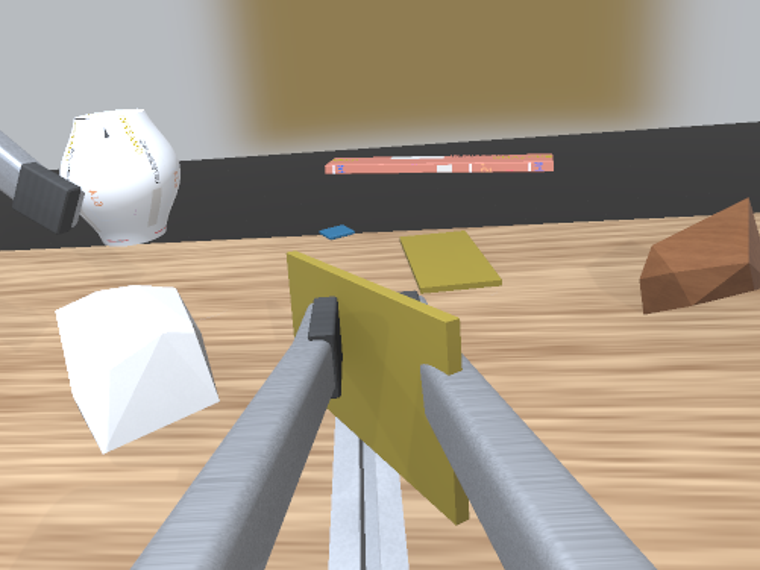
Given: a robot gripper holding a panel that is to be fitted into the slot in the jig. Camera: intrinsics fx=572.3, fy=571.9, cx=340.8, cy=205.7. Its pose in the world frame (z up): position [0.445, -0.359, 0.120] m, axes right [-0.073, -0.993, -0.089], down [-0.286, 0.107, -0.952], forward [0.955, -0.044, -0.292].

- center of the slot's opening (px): x=367, y=460
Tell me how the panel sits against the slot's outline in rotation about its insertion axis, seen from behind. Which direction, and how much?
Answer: Counterclockwise, 30 degrees
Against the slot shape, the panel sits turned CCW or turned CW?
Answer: CCW
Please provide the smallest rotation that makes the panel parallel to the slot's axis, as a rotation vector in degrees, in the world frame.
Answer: [-1, -8, 0]
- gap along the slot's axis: 6.7 mm
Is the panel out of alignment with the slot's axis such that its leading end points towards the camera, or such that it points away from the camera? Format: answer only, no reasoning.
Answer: towards
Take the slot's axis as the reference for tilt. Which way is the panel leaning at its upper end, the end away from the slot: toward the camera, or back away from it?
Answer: Back away from it
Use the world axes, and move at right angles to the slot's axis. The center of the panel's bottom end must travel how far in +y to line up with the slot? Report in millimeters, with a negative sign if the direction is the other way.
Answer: 0.0
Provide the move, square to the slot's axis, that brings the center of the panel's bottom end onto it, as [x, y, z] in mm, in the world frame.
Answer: [0.0, 0.0, 0.0]
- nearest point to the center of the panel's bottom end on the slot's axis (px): x=364, y=436
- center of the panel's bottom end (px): x=364, y=436
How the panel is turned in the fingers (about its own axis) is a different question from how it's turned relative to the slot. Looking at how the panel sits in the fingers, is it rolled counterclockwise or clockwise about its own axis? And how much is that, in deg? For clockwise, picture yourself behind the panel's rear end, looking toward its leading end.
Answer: 30 degrees counterclockwise
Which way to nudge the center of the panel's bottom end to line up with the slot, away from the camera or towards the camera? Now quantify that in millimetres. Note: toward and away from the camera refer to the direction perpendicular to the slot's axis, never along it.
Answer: 0.0 mm
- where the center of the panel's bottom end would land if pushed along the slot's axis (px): x=366, y=459
